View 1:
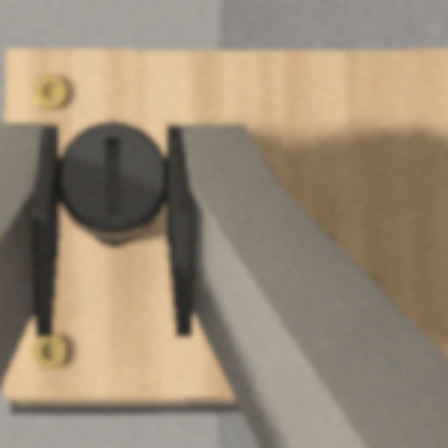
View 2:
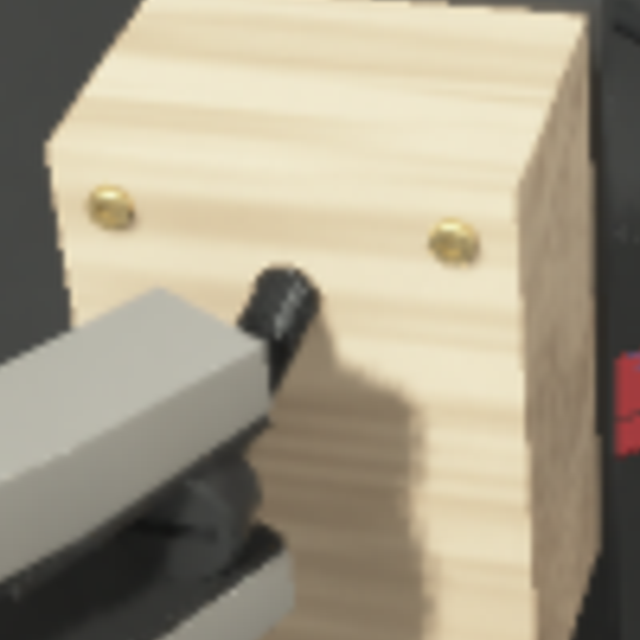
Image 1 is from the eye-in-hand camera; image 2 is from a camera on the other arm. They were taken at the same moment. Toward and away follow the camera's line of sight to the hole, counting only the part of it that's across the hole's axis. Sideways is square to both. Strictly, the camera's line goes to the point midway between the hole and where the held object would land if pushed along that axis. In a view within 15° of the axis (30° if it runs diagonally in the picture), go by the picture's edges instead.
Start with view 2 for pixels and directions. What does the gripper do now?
It's lined up and straight, so slide it straight in.
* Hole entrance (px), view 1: (114, 221)
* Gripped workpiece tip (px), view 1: (114, 221)
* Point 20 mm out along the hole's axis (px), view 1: (114, 195)
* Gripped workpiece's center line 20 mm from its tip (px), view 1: (113, 195)
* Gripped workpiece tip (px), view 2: (287, 295)
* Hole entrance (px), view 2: (287, 294)
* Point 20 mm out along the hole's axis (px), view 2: (217, 435)
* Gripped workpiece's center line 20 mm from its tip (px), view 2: (217, 435)
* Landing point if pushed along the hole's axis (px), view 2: (288, 294)
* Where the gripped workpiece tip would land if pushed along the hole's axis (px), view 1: (114, 221)
